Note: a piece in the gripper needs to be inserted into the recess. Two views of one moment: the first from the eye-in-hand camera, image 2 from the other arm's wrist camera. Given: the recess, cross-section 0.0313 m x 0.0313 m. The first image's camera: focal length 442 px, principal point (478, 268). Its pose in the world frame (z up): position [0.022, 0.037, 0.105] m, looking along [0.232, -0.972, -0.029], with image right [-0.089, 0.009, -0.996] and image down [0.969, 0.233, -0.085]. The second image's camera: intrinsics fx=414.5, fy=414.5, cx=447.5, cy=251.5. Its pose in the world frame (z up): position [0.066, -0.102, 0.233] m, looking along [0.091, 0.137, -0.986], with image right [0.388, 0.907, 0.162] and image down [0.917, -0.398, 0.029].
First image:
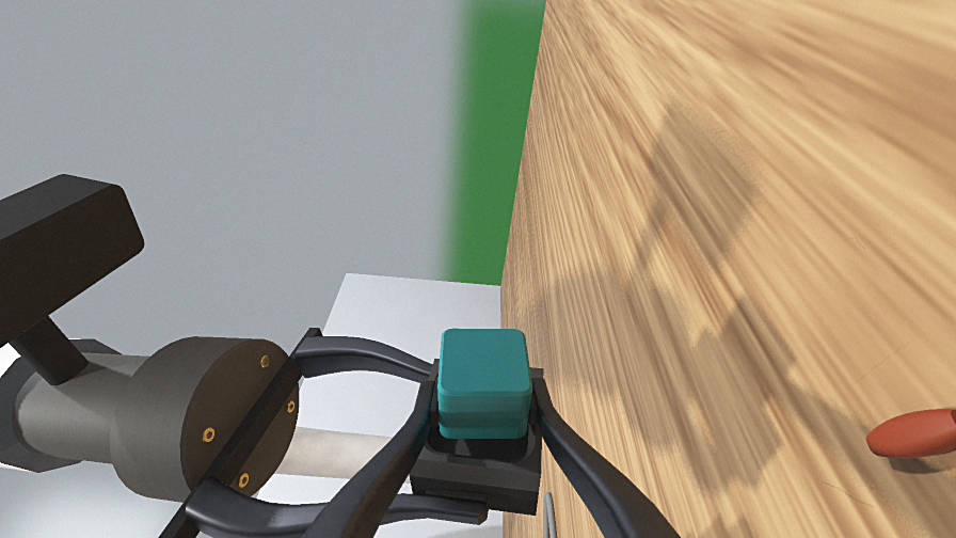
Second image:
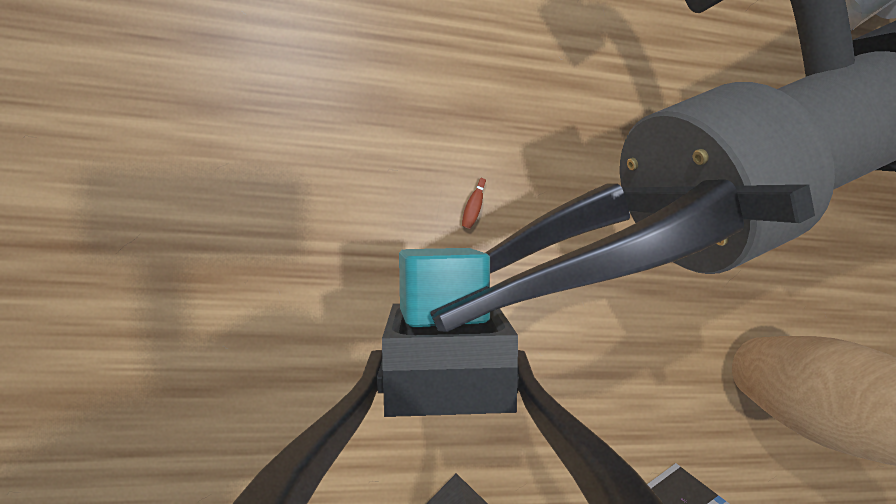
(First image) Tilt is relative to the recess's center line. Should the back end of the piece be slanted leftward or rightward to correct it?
It should be slanted leftward.
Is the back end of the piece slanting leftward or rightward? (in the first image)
It slants rightward.
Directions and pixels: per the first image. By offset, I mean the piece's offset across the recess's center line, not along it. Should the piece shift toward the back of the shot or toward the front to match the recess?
Toward the front
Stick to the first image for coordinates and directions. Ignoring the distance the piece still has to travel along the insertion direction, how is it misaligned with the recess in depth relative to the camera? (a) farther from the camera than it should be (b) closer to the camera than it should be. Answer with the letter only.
a
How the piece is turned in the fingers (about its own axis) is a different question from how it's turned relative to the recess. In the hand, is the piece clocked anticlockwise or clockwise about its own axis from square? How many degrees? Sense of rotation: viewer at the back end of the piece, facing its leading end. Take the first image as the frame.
0°
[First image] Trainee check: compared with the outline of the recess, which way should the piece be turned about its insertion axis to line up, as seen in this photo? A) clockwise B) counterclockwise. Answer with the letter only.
A
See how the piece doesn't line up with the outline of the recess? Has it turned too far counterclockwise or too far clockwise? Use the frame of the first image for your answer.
counterclockwise
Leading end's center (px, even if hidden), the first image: (482, 403)
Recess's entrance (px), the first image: (481, 408)
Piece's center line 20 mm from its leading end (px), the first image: (484, 361)
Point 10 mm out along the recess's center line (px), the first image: (480, 388)
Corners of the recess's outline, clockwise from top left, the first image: (443, 367), (531, 376), (527, 458), (422, 446)
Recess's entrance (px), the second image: (447, 317)
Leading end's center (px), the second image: (442, 315)
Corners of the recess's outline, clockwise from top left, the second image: (402, 306), (486, 304), (501, 331), (397, 333)
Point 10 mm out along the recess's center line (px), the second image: (446, 288)
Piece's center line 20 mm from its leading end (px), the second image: (442, 256)
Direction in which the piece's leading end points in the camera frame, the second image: [0.01, 1.00, 0.09]
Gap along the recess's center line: 1 mm
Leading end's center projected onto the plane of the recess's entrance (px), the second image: (442, 317)
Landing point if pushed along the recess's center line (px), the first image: (482, 404)
